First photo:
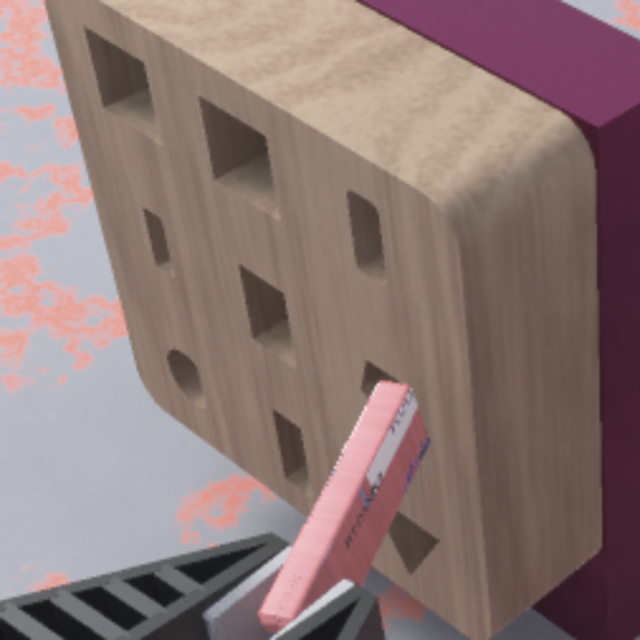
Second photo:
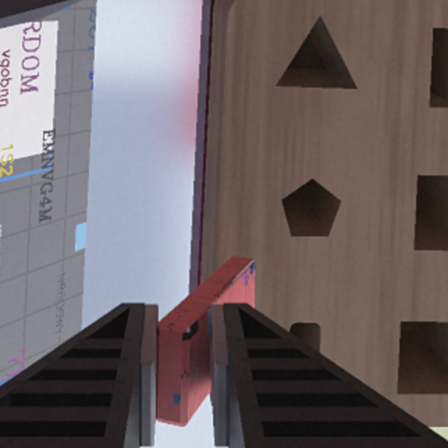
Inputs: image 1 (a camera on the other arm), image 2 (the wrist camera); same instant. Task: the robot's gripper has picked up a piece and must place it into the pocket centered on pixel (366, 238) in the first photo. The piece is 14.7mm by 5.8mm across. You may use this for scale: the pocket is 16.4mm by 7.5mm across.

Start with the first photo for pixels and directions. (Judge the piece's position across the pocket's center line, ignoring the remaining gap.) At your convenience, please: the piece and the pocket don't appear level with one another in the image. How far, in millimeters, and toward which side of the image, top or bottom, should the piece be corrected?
Toward the top, 26.0 mm
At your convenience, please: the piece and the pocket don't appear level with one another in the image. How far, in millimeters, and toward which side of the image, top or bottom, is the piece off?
Toward the bottom, 26.0 mm
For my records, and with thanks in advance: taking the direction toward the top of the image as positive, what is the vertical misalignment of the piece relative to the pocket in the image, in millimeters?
-26.0 mm
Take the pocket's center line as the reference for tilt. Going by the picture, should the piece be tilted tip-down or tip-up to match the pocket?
tip-down
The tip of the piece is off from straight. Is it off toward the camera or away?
away
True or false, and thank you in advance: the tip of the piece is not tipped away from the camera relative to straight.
False
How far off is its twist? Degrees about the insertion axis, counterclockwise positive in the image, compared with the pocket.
+3
